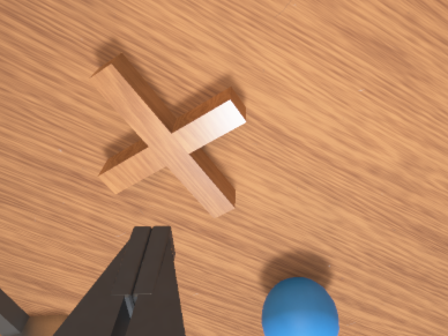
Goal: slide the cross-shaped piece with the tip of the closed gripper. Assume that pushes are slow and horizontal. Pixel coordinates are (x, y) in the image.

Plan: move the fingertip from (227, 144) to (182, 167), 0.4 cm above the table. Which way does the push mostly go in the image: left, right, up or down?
left

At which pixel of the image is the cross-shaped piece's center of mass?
(171, 142)

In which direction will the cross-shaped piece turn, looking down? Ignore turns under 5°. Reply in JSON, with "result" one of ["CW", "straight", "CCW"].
{"result": "CW"}
